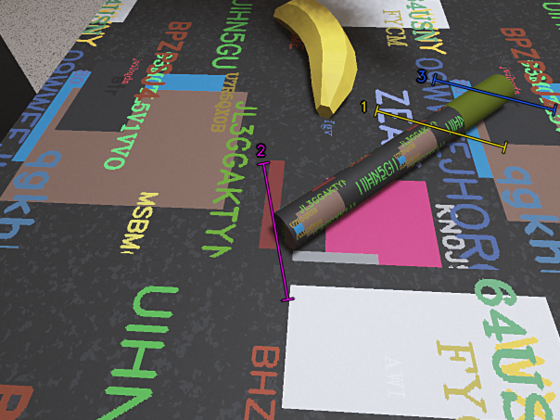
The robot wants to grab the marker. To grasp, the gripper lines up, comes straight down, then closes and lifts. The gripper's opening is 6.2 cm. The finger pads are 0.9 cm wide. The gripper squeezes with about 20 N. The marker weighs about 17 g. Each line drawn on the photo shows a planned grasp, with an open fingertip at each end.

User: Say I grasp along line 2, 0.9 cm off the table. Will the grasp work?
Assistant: No
